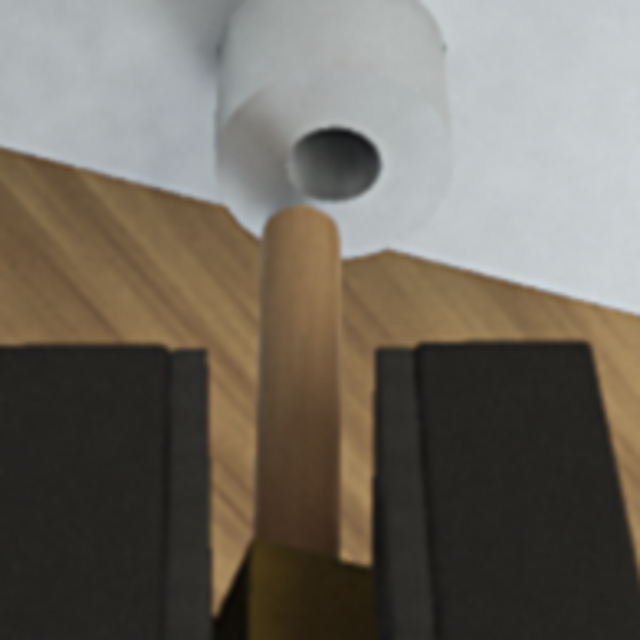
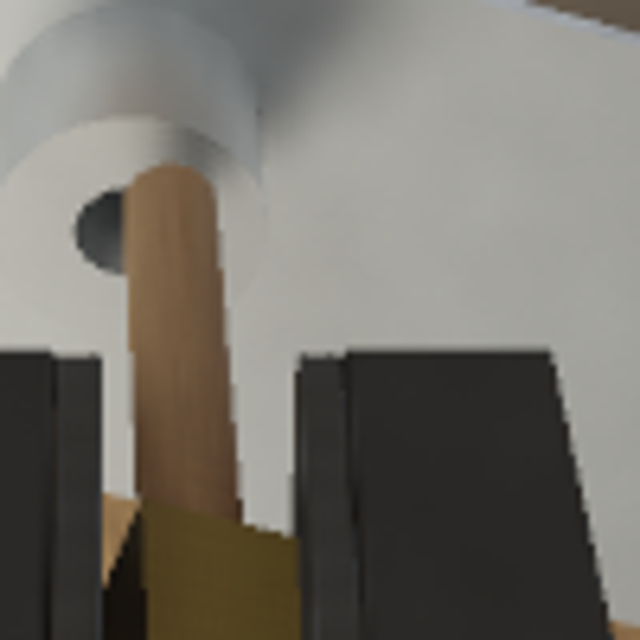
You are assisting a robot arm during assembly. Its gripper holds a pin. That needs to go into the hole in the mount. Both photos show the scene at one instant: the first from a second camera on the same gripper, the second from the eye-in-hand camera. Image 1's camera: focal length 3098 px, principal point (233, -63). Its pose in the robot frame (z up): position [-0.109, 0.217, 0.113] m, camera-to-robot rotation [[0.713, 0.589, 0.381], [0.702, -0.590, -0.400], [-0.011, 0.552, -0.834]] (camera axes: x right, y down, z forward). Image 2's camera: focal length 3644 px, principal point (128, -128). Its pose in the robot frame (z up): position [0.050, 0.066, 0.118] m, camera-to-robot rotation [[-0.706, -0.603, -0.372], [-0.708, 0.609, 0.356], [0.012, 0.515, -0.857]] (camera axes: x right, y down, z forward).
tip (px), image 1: (300, 236)
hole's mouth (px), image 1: (334, 165)
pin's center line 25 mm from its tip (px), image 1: (297, 554)
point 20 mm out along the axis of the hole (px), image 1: (340, 398)
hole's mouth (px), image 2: (129, 231)
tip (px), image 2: (169, 202)
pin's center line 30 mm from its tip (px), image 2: (195, 610)
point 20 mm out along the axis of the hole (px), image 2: (135, 495)
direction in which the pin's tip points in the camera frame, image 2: [-0.03, -0.49, 0.87]
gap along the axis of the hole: 2 mm
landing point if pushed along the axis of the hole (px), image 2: (168, 175)
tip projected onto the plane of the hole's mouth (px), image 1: (300, 211)

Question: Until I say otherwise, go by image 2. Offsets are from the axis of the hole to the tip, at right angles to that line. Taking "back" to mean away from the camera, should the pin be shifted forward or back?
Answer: back

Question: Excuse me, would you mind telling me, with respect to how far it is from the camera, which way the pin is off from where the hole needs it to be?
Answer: Too near the camera

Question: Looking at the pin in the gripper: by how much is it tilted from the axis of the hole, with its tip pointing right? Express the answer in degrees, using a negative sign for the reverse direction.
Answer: -1

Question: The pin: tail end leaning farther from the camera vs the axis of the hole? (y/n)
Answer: no

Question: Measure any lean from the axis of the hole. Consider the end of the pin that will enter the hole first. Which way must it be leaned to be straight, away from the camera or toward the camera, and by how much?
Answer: Toward the camera, 2°

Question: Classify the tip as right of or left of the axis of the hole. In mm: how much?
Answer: right, 2 mm

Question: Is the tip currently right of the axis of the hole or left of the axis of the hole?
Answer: right

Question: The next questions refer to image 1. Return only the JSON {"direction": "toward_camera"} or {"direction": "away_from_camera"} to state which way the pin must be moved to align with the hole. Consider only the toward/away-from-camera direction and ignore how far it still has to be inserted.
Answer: {"direction": "toward_camera"}

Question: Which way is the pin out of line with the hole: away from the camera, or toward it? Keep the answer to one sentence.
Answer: It is out of line away from the camera.
